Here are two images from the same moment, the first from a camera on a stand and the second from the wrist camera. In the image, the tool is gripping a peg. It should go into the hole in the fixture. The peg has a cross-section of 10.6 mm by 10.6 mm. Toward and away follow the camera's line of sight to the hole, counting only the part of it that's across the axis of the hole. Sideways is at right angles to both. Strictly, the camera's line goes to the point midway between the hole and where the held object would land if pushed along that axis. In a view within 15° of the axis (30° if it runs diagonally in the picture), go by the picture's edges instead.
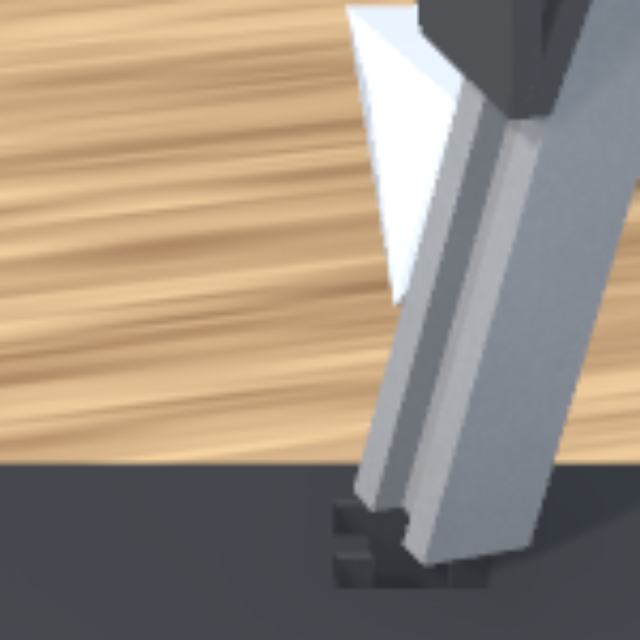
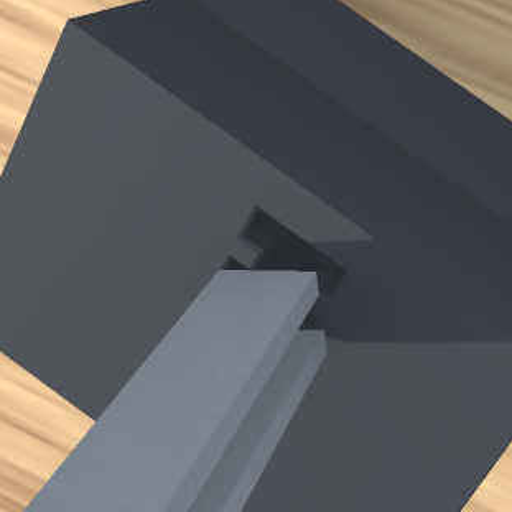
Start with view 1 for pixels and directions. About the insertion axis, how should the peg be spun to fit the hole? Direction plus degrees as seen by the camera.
CW 32°
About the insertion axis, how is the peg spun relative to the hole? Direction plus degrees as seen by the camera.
CCW 32°
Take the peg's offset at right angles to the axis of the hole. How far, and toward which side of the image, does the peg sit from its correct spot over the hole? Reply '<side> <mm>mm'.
right 2mm
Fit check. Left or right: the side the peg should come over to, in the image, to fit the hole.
Left
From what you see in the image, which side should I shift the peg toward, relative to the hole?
The left
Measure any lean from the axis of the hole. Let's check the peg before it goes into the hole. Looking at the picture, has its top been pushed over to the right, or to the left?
Right
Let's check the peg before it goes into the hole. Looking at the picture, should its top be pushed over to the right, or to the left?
Left
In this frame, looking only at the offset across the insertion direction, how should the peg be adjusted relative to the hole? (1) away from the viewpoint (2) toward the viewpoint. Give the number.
1
